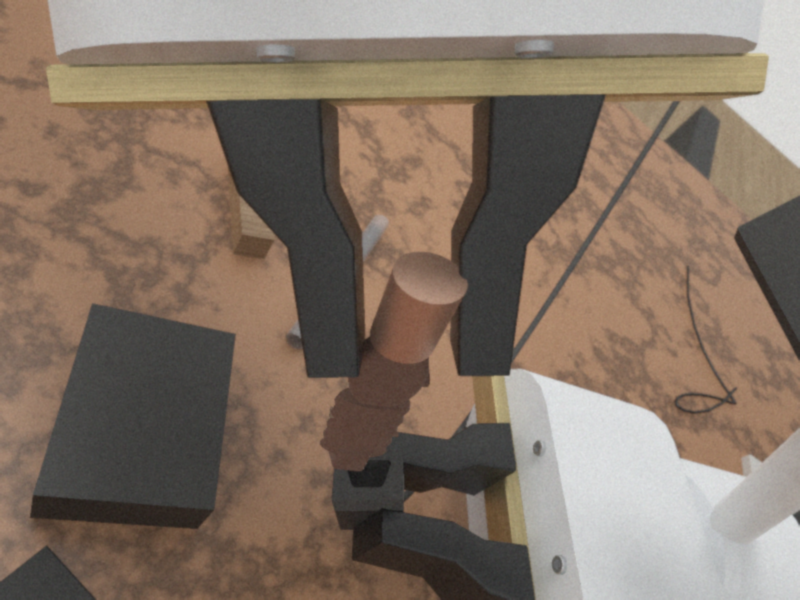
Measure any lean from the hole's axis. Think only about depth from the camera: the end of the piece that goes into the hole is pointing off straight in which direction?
Away from the camera
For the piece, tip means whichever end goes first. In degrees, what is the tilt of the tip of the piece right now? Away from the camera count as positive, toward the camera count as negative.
+4°
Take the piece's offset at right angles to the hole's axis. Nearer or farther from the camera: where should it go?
nearer
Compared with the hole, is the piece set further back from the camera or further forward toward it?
Further back
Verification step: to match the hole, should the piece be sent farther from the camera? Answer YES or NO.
NO
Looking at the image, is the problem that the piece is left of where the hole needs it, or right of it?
It's left of it.
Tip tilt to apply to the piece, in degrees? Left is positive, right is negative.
-15°
